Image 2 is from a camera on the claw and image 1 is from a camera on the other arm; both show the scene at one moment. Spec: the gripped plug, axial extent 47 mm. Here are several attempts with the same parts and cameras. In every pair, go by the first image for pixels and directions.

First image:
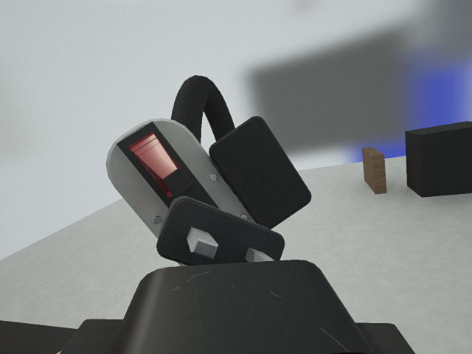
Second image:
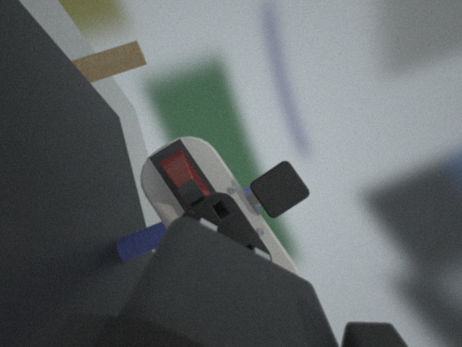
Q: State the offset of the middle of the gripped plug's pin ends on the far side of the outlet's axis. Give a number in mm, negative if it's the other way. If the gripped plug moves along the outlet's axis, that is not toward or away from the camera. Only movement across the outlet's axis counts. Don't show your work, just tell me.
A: 2.7

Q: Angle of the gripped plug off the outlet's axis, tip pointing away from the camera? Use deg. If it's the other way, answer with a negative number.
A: -17.0

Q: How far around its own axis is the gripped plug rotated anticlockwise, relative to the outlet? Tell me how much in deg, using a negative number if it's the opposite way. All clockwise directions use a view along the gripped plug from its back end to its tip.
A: 25.6
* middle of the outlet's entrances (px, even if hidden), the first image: (243, 288)
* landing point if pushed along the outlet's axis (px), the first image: (248, 298)

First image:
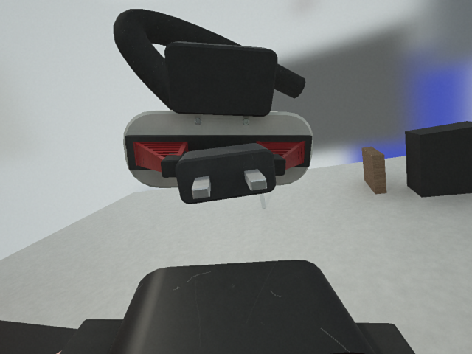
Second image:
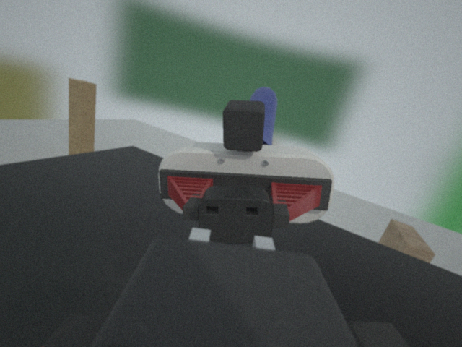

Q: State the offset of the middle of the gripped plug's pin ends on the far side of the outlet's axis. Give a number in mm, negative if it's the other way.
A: -9.0

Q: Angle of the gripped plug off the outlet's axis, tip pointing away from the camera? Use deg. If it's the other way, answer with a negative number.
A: -2.3

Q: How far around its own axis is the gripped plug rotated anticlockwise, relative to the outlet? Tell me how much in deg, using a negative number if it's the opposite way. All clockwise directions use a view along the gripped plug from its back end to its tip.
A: -7.0
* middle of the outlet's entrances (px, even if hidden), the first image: (243, 288)
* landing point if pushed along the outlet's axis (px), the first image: (241, 253)

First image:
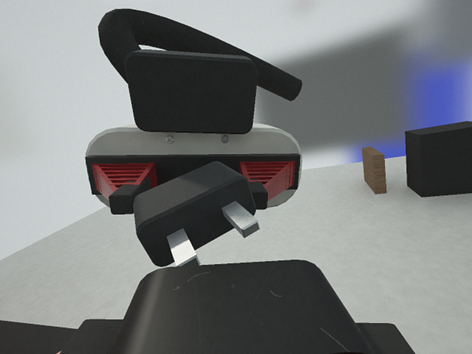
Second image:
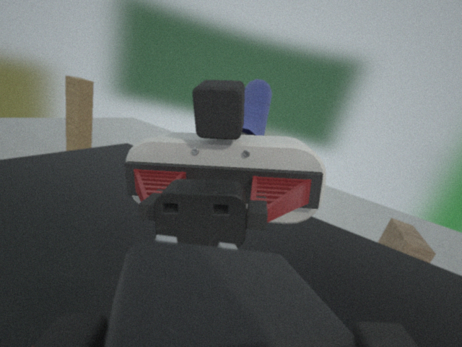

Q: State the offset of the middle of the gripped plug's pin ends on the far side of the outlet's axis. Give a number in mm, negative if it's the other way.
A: 2.9

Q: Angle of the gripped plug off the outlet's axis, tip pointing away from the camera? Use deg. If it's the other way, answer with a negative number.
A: 2.8

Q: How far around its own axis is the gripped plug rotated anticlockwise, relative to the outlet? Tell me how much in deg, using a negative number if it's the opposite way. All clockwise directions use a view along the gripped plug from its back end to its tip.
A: -18.2
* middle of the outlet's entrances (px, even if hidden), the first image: (243, 288)
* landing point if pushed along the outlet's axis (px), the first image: (224, 302)

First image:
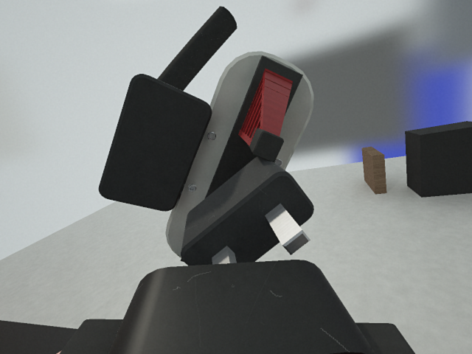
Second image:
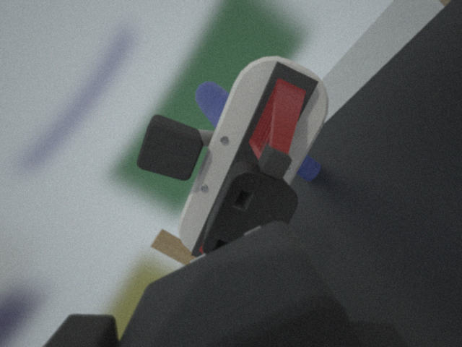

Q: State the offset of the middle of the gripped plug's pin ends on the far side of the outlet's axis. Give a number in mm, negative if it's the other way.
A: 2.0

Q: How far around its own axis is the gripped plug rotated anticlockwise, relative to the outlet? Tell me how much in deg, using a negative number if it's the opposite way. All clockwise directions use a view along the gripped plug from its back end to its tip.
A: -39.0
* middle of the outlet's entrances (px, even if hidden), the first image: (243, 288)
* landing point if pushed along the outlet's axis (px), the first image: (268, 290)
